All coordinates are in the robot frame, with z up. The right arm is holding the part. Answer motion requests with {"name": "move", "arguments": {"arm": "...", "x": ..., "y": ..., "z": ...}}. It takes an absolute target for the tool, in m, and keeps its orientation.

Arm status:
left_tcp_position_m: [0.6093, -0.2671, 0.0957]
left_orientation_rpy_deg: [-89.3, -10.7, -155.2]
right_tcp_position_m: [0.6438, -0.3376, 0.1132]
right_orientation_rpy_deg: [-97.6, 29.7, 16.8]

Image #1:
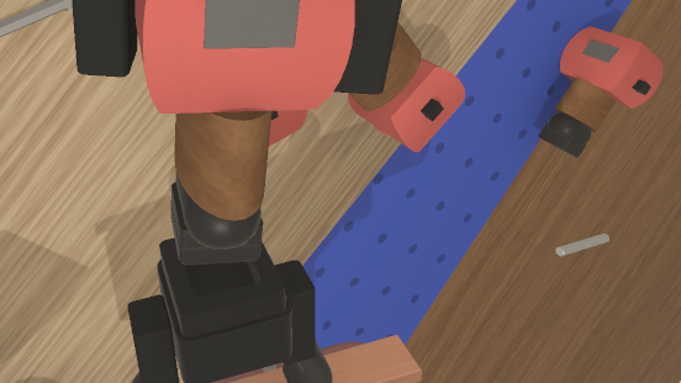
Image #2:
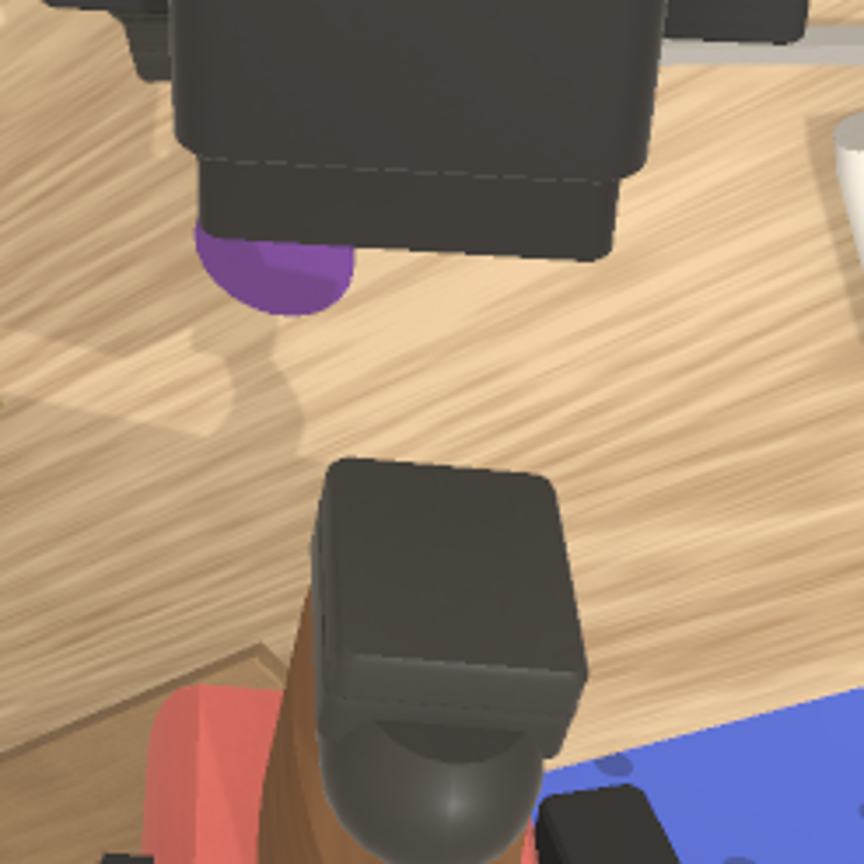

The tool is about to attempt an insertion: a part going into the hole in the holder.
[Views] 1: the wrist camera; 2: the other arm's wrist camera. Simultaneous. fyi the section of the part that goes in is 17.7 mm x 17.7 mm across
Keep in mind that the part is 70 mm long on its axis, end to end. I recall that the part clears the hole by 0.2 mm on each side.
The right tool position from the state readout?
[0.6438, -0.3376, 0.1132]

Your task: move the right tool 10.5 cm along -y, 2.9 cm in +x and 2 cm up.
{"name": "move", "arguments": {"arm": "right", "x": 0.6728, "y": -0.4426, "z": 0.1332}}
